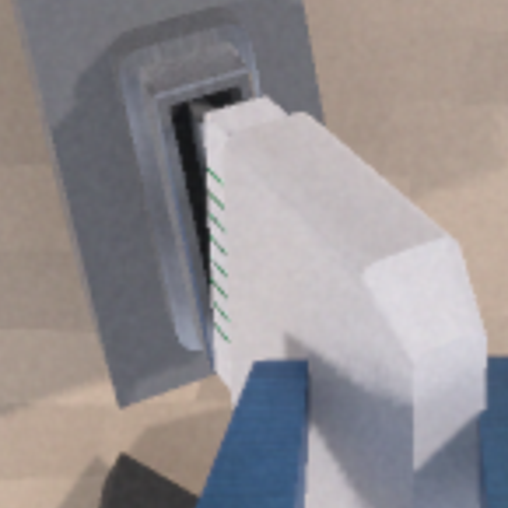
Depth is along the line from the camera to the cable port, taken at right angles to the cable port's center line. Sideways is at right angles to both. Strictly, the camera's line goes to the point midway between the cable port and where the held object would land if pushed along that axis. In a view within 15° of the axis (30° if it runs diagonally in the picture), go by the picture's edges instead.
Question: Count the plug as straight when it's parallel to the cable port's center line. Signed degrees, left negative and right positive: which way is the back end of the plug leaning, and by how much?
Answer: +9°

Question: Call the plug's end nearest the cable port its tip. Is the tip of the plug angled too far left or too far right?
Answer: Too far left

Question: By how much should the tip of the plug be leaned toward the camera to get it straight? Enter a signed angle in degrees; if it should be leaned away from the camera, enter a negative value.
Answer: -7°

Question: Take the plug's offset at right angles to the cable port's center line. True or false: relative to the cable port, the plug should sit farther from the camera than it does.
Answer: True

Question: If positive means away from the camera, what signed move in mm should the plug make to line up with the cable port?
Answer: +1.1 mm

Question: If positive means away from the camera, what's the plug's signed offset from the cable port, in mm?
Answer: -1.1 mm

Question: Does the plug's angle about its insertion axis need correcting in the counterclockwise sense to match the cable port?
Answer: Yes.

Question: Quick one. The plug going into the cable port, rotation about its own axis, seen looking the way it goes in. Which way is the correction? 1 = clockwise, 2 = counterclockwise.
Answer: 2
